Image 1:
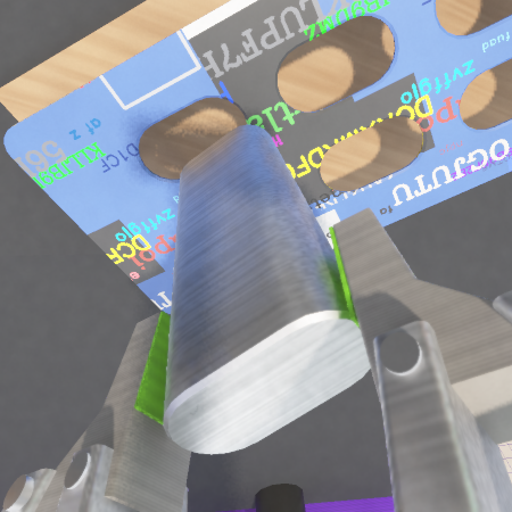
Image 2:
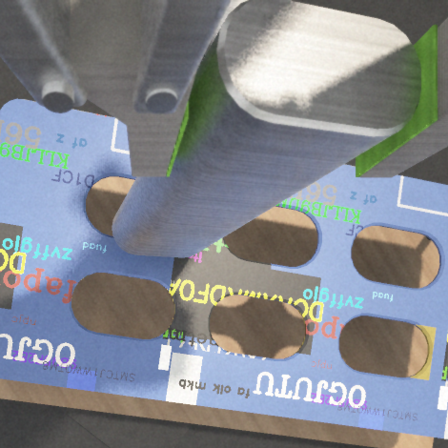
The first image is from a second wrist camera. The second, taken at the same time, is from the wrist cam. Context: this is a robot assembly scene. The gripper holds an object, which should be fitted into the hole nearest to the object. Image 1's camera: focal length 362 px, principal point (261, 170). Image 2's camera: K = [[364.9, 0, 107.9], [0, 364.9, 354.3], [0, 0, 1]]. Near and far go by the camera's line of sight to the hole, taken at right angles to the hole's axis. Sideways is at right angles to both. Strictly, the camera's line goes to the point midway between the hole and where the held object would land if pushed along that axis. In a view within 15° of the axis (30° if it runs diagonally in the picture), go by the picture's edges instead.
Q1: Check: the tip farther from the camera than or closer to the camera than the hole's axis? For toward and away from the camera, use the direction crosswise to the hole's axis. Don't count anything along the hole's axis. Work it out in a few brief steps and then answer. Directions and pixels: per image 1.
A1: Image 1: tip at (227, 164), hole at (192, 141)
Image 2: tip at (159, 231), hole at (137, 209)
Let g be the gap along the axis, d the offset away from image 1's camera, and s the offset to the right in image 1
s ≈ 13.7 mm
In image 1 it looks 5.8 mm out along the axis: 0.41 g + 0.9 d - 0.11 s = 5.8
In image 2 it looks -4.2 mm out along the axis: 0.4 g - 0.86 d - 0.32 s = -4.2
Solving: g = 9.1 mm, d = 4.0 mm
Final answer: farther
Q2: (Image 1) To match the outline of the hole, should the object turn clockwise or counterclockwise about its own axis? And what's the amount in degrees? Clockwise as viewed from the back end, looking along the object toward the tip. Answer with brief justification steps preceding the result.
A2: Across its tip, its midline runs from (188, 192) to (267, 135)
Matched to the hole, that would run from (184, 187) to (270, 140)
So it's rolled about 8° counterclockwise
Final answer: clockwise, 8°
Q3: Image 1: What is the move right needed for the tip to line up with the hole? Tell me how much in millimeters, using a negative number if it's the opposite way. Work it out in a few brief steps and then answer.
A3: Tip at (227, 164), hole at (192, 141)
Gap along the axis ≈ 9.0 mm
Pushed straight in, it lands at (227, 154)
Its miss has a component of 35.3 px right
Scale that way ≈ 2.57 px/mm
Offset = 35.3 / 2.57 = 13.7 mm
Final answer: -13.7
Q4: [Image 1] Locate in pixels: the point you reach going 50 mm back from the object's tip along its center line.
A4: (243, 246)
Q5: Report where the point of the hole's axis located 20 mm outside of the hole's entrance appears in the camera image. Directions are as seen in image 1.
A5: (188, 165)
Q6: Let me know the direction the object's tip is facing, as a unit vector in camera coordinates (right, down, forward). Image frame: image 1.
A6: [-0.17, -0.43, 0.89]
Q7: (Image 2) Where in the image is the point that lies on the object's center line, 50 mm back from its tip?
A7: (218, 173)
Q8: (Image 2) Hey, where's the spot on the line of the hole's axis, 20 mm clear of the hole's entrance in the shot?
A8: (147, 188)
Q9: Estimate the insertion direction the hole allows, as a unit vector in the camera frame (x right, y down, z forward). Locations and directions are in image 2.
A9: [-0.09, 0.00, 1.00]
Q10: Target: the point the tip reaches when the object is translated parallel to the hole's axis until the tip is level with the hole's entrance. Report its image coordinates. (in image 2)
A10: (154, 238)
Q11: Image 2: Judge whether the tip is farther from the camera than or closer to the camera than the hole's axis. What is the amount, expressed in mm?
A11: closer, 7.4 mm
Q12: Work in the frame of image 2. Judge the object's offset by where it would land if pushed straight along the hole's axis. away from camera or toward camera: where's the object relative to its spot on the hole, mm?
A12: toward camera, 7.4 mm
